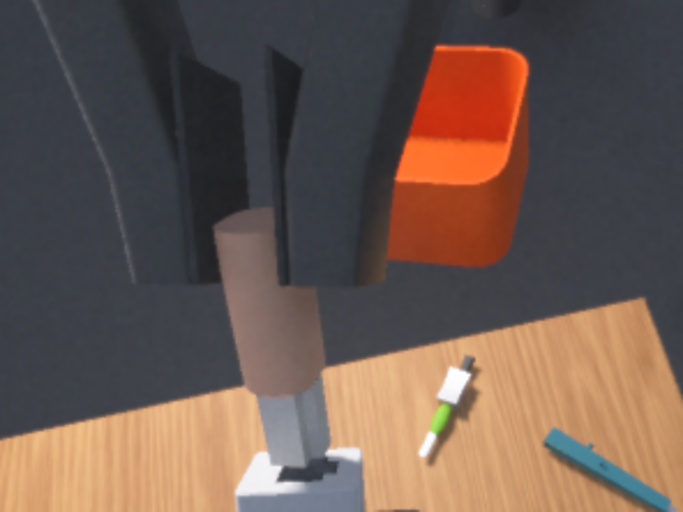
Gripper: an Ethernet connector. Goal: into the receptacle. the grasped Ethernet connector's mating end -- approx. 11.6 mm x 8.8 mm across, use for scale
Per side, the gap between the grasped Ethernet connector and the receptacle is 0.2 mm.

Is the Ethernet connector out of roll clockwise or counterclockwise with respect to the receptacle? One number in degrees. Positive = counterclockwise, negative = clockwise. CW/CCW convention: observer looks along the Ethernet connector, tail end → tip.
-14

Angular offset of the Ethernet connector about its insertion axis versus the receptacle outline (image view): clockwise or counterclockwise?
clockwise

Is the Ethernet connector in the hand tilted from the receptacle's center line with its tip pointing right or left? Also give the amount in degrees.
4° right

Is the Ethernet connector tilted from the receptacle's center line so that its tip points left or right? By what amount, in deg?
4° right

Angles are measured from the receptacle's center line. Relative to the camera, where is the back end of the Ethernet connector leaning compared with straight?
Toward the camera

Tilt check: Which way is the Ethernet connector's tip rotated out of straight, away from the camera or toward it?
The tip is rotated 13° away from the camera.

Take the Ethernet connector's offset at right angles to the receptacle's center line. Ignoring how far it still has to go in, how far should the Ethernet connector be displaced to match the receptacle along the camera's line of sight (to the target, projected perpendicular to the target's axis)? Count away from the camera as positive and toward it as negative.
-3 mm

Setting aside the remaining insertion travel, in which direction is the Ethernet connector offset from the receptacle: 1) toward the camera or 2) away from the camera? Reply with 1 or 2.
2
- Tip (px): (299, 449)
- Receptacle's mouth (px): (303, 468)
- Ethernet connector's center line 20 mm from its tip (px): (282, 350)
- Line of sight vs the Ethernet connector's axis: 58°
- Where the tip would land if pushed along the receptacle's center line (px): (300, 463)
